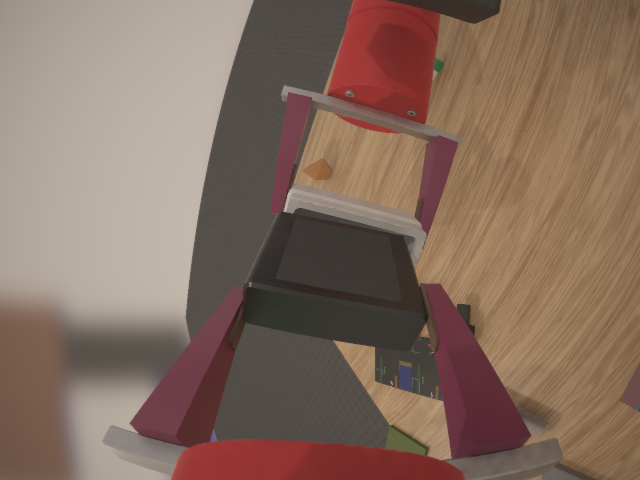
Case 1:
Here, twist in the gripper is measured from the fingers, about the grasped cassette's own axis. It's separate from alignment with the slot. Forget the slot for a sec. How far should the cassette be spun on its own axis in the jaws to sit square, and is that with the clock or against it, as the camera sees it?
14 degrees against the clock
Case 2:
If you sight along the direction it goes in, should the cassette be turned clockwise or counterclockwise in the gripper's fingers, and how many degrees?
Counterclockwise, 14 degrees
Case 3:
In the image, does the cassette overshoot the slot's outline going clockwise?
No.
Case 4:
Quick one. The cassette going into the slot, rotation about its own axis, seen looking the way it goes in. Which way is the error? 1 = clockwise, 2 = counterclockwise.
2
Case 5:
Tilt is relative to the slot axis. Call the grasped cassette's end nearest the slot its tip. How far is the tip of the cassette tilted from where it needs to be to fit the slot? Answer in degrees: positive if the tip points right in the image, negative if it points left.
+6°
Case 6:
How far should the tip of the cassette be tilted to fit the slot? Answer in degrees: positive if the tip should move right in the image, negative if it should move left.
-6°
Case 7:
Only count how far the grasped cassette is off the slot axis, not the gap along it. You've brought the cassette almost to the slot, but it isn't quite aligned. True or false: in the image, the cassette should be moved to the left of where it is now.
False
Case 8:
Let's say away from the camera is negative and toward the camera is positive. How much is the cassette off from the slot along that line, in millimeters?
+3.5 mm
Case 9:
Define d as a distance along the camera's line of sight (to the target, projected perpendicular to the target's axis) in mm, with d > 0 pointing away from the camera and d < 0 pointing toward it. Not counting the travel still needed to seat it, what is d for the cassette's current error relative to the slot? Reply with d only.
-3.5
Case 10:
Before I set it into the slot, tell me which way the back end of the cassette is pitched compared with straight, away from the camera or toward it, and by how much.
Away from the camera by 10°
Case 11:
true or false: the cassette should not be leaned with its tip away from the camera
false
